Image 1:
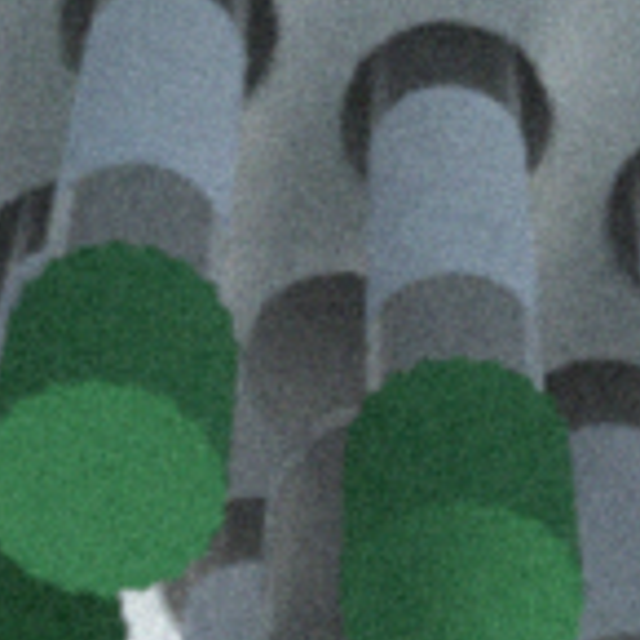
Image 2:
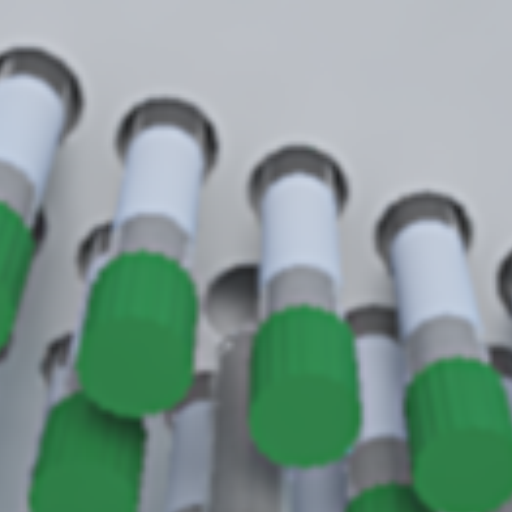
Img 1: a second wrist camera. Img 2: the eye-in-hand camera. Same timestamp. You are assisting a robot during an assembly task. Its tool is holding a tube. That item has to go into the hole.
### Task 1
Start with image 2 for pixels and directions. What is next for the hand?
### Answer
It's lined up and straight, so guide it straight in.
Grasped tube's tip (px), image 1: (345, 423)
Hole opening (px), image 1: (346, 365)
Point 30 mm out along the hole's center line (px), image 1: (340, 625)
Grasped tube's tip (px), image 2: (250, 328)
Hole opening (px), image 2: (250, 308)
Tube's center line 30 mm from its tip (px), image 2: (247, 460)
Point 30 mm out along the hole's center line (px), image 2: (247, 431)
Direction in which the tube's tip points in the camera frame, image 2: [-0.01, -0.58, 0.81]
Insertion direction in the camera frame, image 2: [-0.01, -0.58, 0.82]
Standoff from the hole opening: 7 mm
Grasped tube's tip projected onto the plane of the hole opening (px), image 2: (250, 304)
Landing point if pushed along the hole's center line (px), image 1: (346, 372)
